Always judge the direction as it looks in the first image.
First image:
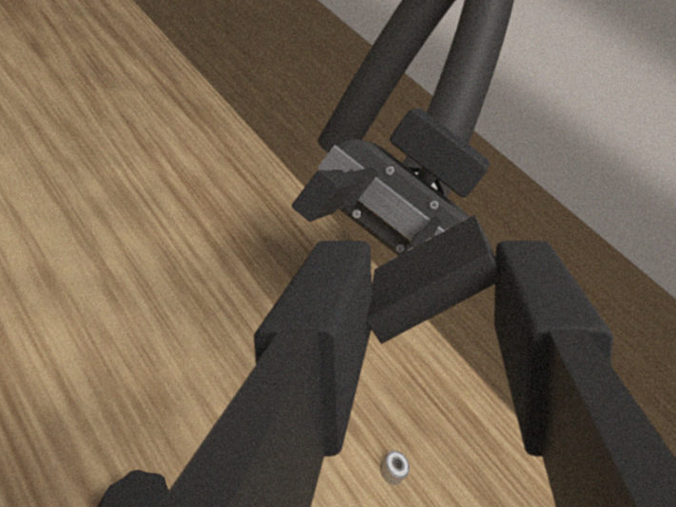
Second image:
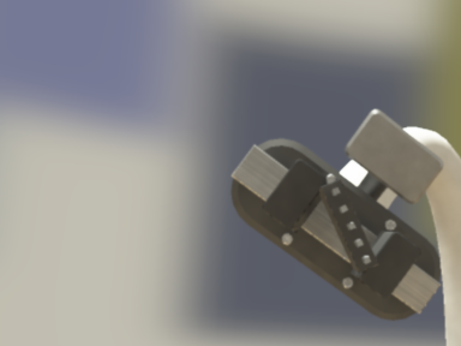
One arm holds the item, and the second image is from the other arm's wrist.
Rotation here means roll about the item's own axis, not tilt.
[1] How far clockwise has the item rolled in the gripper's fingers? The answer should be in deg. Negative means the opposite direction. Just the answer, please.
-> -29
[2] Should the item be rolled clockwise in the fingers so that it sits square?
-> Yes
